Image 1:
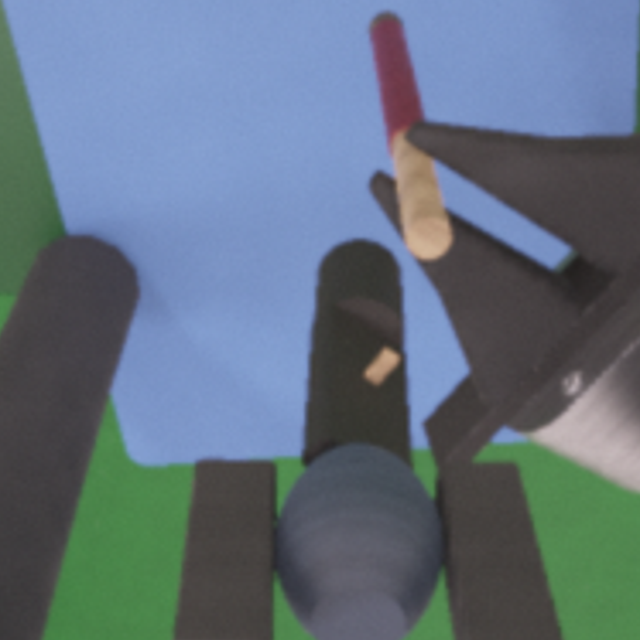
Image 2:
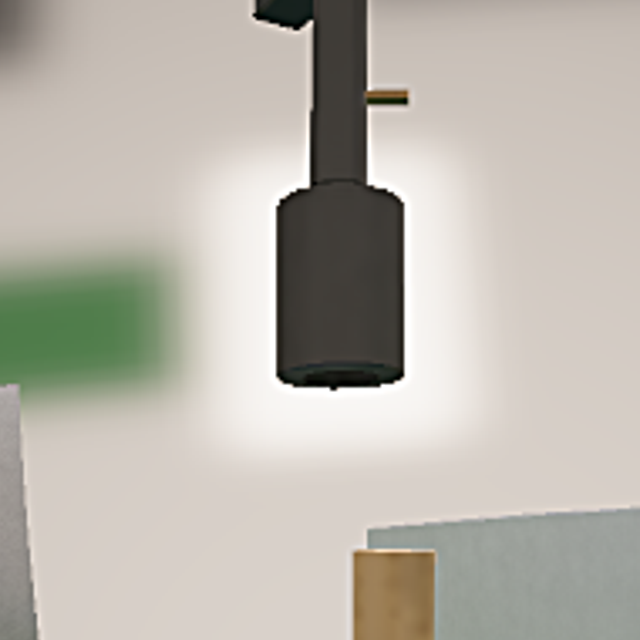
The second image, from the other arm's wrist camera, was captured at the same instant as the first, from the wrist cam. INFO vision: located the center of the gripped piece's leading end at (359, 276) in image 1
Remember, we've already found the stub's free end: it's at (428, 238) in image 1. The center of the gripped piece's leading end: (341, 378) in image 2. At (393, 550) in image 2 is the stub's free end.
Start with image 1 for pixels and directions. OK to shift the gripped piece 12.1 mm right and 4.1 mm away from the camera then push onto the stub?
No. Swing the gripped piece's tail end 2 deg right, pivoting on its leading end. Then make that move, and guide it straight on.
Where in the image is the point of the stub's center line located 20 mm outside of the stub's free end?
(439, 292)
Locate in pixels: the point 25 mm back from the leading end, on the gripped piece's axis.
(359, 357)
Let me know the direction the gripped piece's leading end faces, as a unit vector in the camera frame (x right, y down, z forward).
[0.05, -0.58, 0.81]
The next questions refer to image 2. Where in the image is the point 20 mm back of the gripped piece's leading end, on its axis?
(340, 206)
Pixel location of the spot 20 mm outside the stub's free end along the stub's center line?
(396, 338)
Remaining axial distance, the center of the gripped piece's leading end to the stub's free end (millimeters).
18.1 mm
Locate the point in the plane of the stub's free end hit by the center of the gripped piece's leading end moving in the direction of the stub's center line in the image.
(339, 547)
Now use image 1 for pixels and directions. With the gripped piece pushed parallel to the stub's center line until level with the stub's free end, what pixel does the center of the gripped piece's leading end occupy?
(355, 228)
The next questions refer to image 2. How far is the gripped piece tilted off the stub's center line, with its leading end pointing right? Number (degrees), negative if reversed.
1
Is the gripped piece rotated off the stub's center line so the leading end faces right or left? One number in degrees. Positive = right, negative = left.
1
